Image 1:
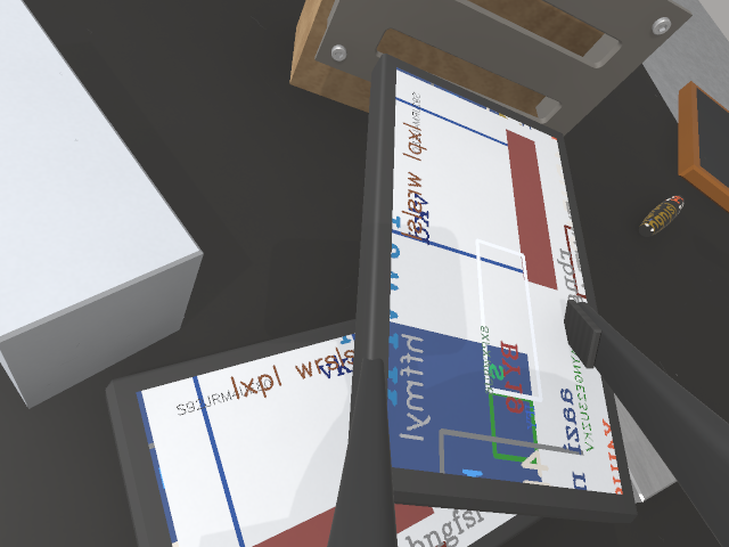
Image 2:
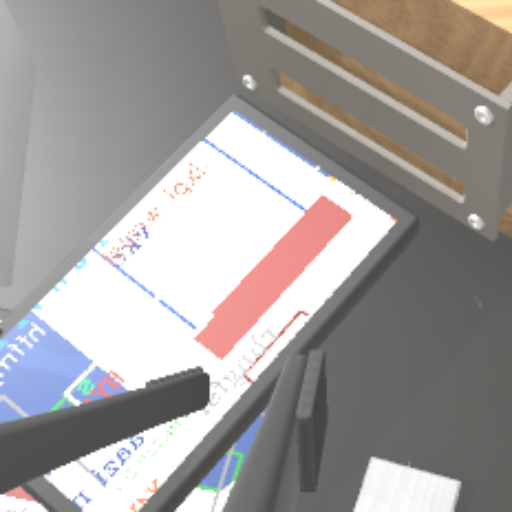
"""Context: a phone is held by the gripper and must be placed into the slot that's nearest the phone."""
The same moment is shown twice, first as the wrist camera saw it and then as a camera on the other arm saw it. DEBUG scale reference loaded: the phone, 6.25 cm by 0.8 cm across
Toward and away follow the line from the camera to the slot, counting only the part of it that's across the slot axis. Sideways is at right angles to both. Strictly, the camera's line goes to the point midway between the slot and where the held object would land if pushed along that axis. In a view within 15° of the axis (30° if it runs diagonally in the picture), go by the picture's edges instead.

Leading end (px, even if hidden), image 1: (472, 102)
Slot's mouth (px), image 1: (473, 80)
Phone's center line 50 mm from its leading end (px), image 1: (484, 248)
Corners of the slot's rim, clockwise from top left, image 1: (388, 27), (562, 104), (543, 123), (374, 53)
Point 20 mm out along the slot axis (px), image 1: (481, 126)
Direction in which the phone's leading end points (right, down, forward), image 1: [0.05, -0.88, 0.48]
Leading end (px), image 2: (327, 158)
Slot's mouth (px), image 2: (364, 134)
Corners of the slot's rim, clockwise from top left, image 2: (270, 67), (463, 184), (462, 203), (275, 88)
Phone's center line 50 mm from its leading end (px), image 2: (194, 299)
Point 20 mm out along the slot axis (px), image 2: (316, 185)
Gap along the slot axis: 12 mm
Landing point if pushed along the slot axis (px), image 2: (356, 127)
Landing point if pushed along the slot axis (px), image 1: (467, 75)
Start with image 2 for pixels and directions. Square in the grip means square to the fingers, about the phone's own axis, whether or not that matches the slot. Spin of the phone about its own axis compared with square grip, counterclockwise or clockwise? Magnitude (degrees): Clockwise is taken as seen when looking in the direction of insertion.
Clockwise, 25°
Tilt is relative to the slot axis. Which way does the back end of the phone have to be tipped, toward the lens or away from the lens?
Toward the lens
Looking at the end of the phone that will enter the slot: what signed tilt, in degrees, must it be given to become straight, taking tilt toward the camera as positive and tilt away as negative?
-4°
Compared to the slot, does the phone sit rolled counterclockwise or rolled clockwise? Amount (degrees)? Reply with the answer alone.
Clockwise, 1°
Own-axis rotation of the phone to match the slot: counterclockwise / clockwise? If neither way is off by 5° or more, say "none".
none
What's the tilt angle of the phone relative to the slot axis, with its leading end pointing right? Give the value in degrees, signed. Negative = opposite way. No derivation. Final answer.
0
